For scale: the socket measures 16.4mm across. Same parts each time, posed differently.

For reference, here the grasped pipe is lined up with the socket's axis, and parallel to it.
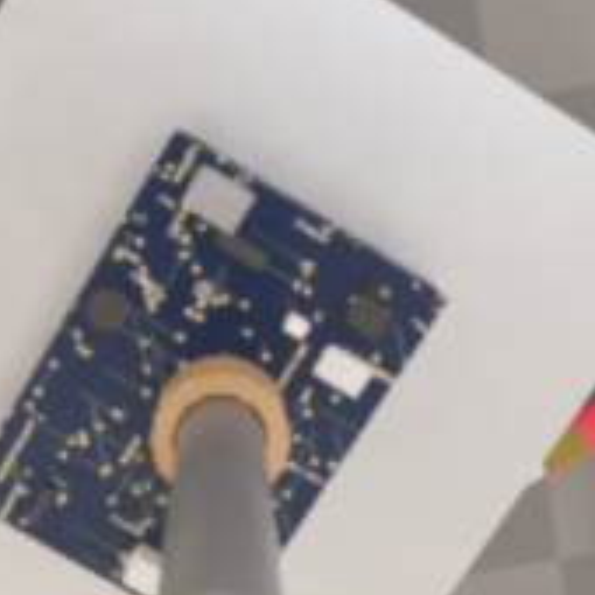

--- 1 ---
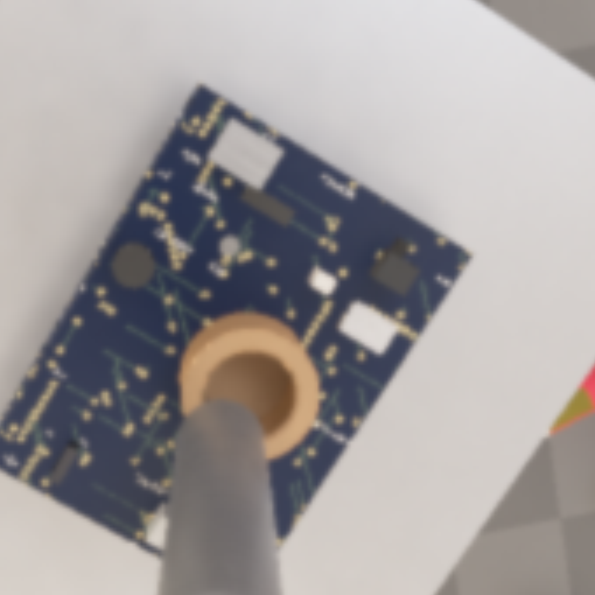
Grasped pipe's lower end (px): (220, 441)
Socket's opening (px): (250, 396)
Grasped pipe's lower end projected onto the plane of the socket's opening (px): (220, 439)
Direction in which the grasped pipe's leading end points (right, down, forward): [0.01, -0.23, 0.97]
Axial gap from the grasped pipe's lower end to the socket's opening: 1.4 mm

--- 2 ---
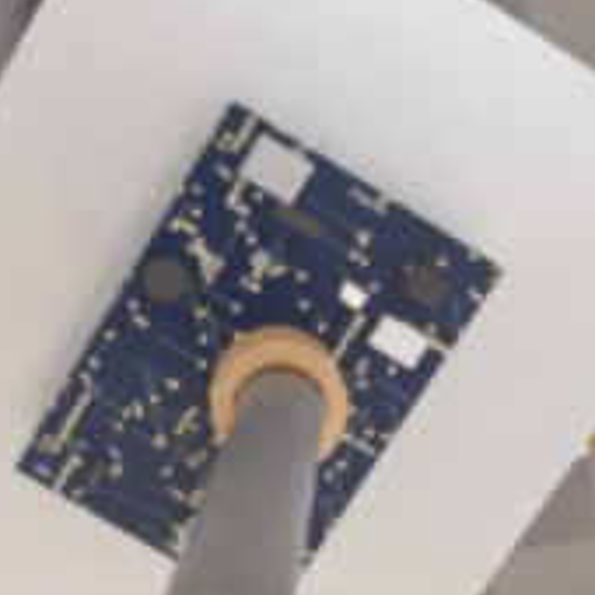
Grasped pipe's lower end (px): (281, 414)
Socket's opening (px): (279, 409)
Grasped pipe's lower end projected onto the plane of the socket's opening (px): (280, 409)
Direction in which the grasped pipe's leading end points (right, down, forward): [0.15, -0.29, 0.95]
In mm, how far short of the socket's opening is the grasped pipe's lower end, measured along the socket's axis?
Hard to tell when looking along the axis: roughly 1 to 24 mm. A side view would settle it.

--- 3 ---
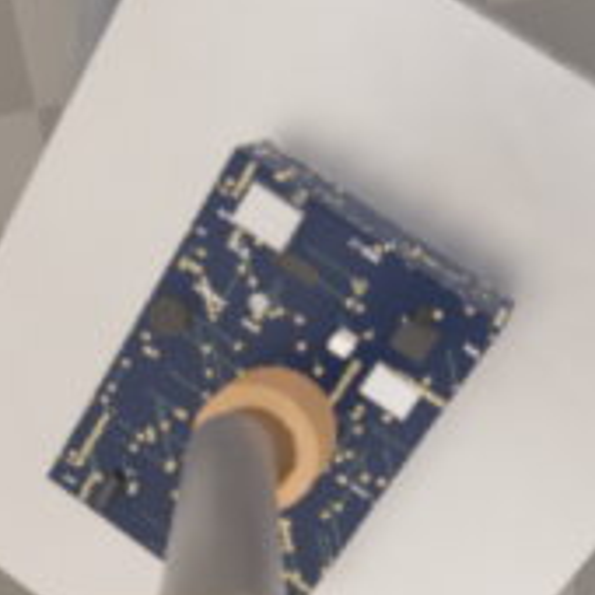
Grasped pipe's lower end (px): (230, 453)
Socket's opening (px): (253, 450)
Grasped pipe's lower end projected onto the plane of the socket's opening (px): (244, 439)
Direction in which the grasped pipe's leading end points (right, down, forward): [0.03, -0.20, 0.98]
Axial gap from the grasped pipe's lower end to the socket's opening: 8.6 mm

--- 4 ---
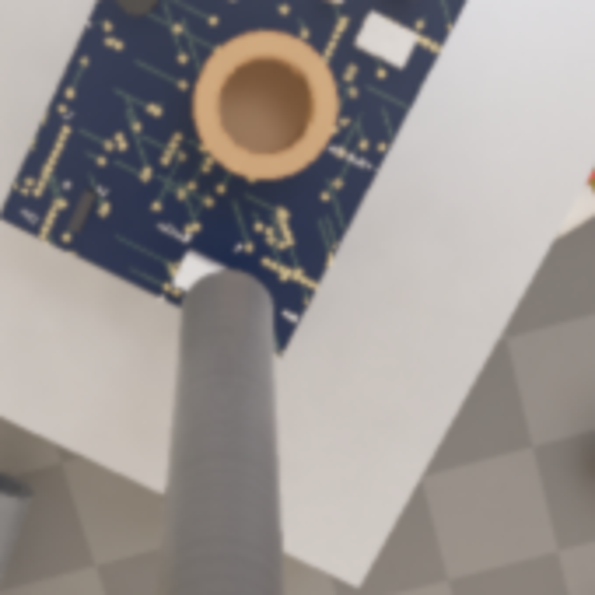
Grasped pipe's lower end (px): (226, 310)
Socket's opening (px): (265, 106)
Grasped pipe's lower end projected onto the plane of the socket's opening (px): (226, 302)
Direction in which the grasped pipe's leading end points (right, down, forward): [0.02, -0.53, 0.85]
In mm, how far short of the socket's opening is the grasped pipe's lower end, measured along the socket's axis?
Hard to tell when looking along the axis: roughly 6 to 28 mm. A side view would settle it.

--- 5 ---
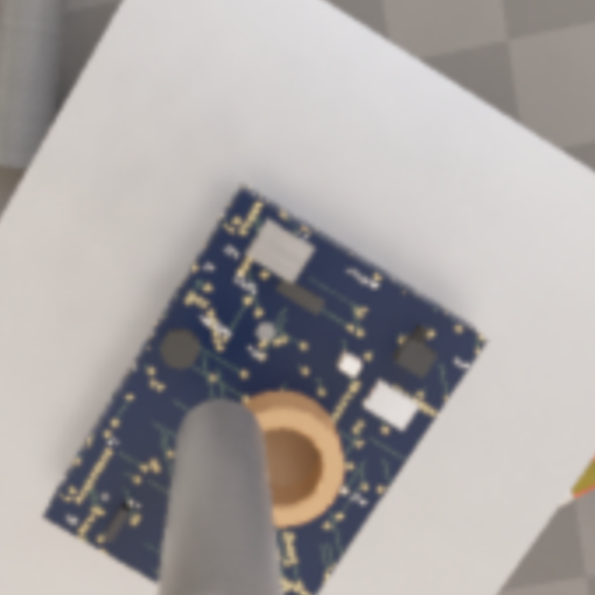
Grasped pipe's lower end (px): (220, 441)
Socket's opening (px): (282, 468)
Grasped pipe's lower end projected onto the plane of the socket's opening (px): (223, 410)
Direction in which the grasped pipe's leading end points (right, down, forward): [0.01, -0.23, 0.97]
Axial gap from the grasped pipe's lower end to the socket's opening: 23.2 mm

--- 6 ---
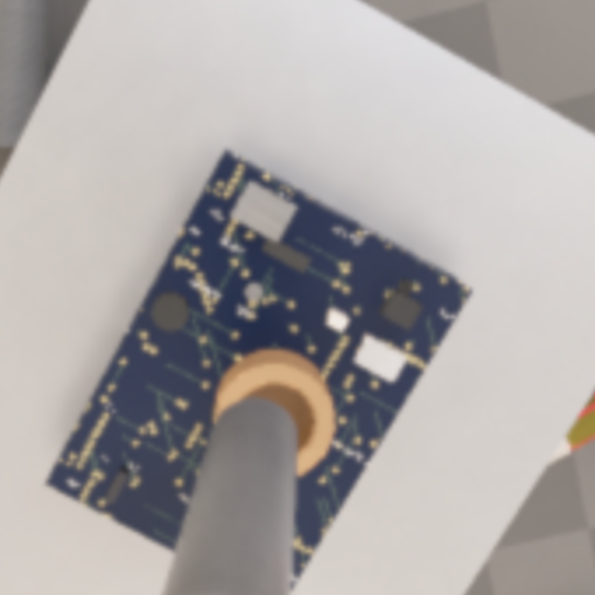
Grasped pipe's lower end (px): (254, 439)
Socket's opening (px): (274, 423)
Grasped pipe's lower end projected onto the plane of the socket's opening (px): (254, 400)
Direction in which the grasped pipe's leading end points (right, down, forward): [0.09, -0.23, 0.97]
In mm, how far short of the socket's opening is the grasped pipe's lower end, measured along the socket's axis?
Hard to tell when looking along the axis: roughly 27 to 53 mm. A side view would settle it.

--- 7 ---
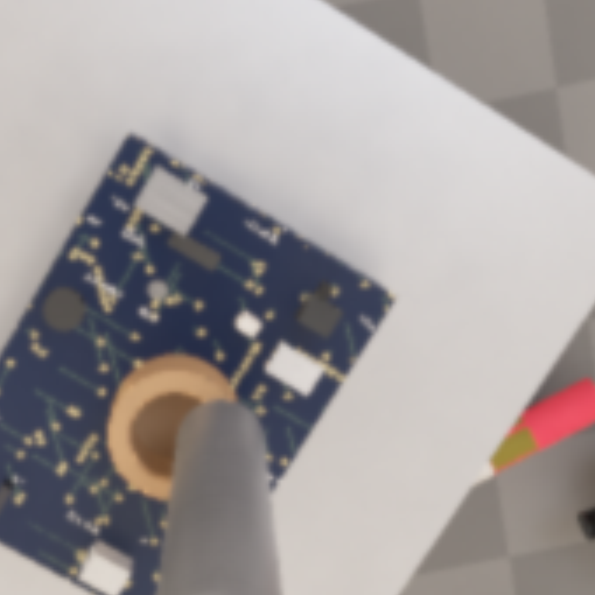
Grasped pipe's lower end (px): (220, 441)
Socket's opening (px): (175, 436)
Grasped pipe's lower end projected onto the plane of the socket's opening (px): (219, 434)
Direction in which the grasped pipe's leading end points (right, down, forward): [0.01, -0.23, 0.97]
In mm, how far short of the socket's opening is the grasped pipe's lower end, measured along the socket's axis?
Hard to tell when looking along the axis: roughly 2 to 25 mm. A side view would settle it.
